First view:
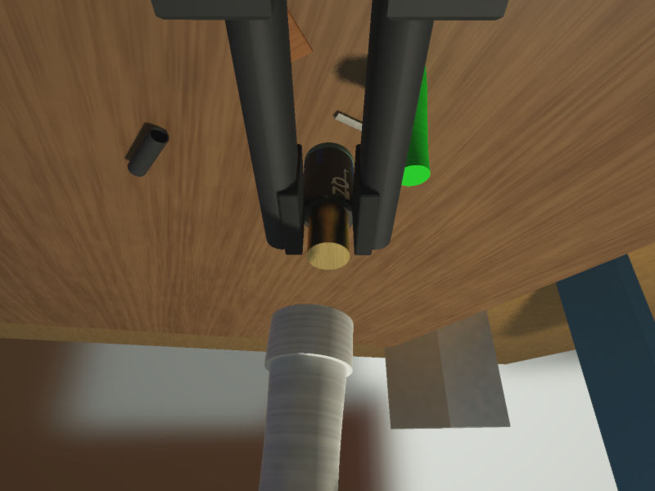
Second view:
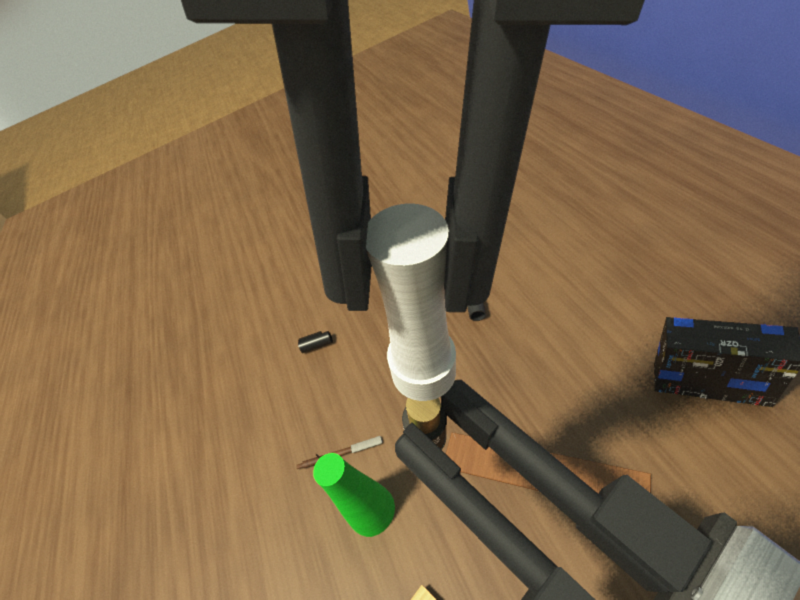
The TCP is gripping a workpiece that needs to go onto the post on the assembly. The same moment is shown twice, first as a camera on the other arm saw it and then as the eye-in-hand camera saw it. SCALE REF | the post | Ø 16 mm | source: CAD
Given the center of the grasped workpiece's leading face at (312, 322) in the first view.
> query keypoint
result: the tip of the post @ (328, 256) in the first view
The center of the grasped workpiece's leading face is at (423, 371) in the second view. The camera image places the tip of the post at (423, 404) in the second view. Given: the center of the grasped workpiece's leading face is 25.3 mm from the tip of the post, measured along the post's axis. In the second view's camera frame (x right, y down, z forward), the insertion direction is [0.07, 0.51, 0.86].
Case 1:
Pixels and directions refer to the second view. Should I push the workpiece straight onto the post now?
No. Swing the workpiece's tail end 6° toward the camera, pivoting on its leading end. Move the workpiece 1.5 mm left and 6.2 mm toward the camera. Then slide it straight on.
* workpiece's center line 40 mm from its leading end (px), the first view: (301, 459)
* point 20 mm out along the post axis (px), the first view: (328, 302)
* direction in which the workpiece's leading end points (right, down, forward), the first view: [0.05, -0.81, 0.58]
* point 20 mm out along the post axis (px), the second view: (421, 389)
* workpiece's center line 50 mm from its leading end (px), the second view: (414, 301)
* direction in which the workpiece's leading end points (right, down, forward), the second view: [0.10, 0.59, 0.80]
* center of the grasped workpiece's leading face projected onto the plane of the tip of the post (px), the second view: (425, 391)
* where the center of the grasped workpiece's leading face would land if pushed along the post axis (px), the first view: (314, 262)
